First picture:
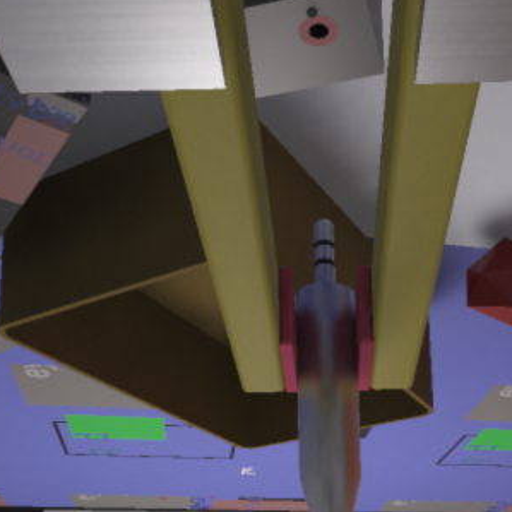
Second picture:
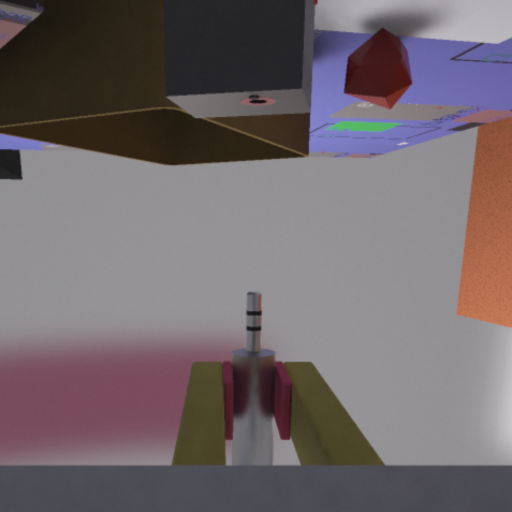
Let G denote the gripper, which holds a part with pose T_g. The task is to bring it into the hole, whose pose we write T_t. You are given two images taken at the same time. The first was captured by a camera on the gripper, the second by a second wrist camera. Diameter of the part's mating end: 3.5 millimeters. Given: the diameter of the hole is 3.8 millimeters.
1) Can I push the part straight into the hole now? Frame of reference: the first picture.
Yes. It's lined up and straight, so push it straight in.
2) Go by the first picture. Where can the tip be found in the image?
(323, 223)
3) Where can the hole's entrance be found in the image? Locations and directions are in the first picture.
(318, 31)
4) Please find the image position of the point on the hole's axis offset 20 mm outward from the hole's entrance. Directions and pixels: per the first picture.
(321, 126)
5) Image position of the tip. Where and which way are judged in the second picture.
(254, 291)
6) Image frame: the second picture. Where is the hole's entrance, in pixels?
(258, 101)
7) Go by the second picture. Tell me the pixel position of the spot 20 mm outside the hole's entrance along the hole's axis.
(256, 202)
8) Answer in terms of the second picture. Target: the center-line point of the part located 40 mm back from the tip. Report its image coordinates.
(252, 456)
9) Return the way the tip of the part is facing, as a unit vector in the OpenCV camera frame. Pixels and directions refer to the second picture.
[0.00, -0.96, -0.26]
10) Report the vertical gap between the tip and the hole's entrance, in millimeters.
39 mm
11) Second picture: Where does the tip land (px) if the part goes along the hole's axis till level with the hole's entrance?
(257, 101)
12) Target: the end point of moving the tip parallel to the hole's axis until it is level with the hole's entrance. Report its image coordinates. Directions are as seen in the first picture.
(318, 31)
